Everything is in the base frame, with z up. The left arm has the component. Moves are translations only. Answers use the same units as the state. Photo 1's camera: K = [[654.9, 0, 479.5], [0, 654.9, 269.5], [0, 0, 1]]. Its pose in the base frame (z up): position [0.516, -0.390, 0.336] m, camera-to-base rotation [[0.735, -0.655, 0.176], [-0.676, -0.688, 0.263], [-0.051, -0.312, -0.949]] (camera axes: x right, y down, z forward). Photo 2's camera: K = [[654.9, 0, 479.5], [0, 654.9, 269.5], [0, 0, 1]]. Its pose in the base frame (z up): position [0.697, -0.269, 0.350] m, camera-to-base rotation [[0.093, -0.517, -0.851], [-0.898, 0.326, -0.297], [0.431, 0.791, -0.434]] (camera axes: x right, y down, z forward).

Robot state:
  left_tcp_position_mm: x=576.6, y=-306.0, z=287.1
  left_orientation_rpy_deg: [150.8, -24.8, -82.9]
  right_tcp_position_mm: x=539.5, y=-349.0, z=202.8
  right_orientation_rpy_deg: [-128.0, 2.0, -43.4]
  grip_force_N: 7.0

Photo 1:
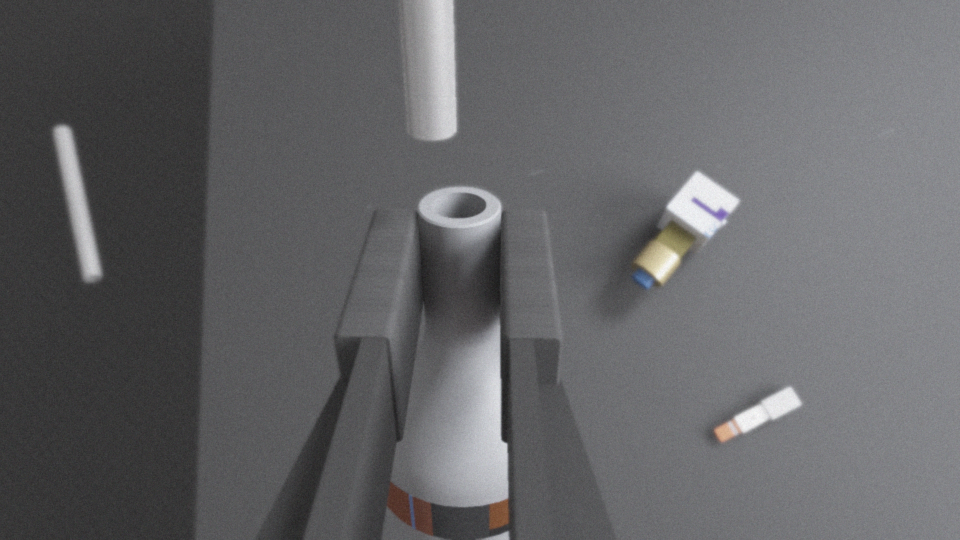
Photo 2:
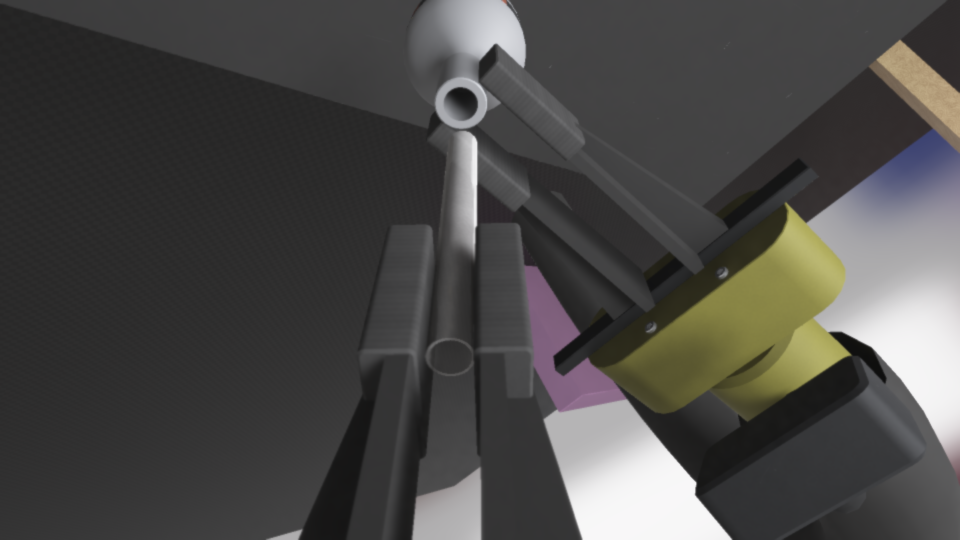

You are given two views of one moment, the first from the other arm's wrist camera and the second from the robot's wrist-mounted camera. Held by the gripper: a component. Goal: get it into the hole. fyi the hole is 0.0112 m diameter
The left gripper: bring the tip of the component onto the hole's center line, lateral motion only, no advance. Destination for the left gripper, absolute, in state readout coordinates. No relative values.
x=582.4, y=-306.0, z=283.9
